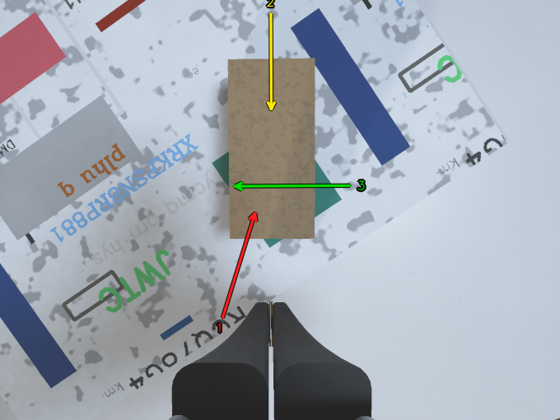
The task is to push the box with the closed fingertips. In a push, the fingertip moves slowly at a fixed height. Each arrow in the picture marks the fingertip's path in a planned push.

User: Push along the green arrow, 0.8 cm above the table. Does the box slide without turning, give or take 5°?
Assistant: No.
